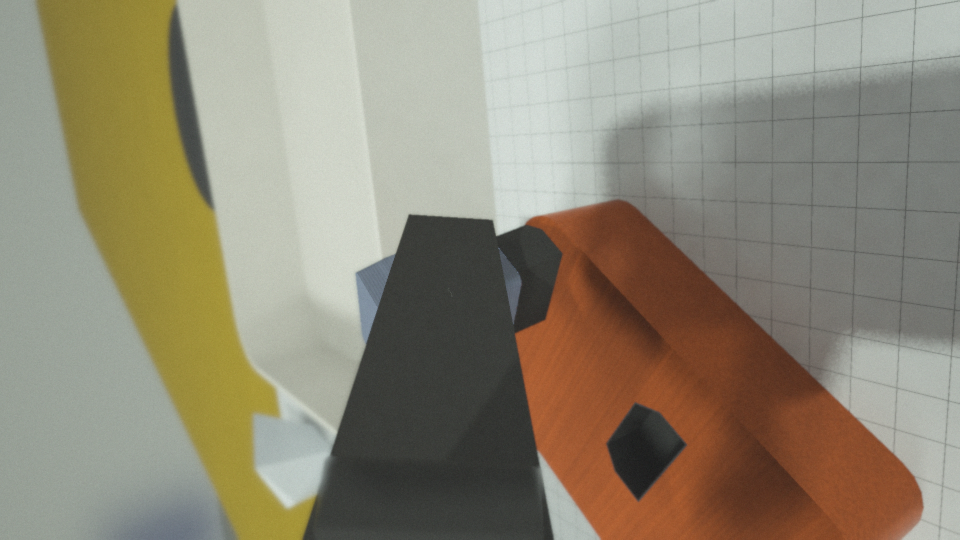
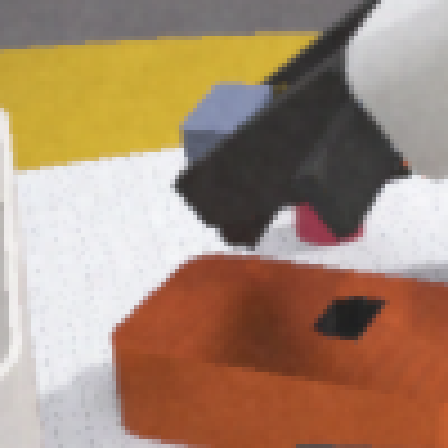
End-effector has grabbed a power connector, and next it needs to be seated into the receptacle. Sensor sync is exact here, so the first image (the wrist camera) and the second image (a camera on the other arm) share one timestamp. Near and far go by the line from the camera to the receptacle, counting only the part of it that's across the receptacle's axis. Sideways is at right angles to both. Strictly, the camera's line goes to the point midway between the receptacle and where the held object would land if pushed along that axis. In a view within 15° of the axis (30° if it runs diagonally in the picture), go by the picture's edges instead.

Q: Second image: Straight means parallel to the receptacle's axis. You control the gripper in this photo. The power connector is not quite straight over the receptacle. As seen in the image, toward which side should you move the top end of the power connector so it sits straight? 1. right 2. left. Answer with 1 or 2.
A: 1
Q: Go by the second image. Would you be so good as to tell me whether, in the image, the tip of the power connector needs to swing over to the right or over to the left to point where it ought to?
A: It needs to swing 7° over to the left.
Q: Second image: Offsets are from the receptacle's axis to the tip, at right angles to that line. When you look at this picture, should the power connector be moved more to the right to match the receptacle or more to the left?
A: right
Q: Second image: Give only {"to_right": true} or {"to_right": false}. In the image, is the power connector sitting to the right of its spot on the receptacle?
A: {"to_right": false}
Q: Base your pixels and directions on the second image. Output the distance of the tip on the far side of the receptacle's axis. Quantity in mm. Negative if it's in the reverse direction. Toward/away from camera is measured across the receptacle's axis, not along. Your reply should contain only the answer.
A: 35.6
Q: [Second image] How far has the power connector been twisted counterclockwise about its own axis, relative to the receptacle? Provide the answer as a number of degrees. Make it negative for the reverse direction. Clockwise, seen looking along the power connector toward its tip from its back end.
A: -1
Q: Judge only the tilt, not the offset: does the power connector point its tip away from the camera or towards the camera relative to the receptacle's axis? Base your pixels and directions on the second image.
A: Away
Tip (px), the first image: (538, 268)
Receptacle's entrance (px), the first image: (640, 448)
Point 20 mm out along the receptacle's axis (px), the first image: (571, 484)
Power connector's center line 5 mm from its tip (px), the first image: (518, 276)
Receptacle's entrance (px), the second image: (347, 316)
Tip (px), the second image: (250, 224)
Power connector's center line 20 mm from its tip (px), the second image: (237, 163)
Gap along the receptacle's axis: 10.9 mm
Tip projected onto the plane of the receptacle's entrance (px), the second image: (252, 260)
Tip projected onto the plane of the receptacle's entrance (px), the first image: (575, 258)
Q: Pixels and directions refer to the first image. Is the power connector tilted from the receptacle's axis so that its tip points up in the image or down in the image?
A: Up
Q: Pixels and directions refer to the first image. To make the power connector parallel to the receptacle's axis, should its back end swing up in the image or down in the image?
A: Up
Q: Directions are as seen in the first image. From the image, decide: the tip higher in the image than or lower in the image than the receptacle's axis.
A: Higher
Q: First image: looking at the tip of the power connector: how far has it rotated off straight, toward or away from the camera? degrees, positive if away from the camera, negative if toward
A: -13°
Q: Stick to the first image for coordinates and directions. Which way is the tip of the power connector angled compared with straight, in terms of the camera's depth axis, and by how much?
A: Toward the camera, 13°
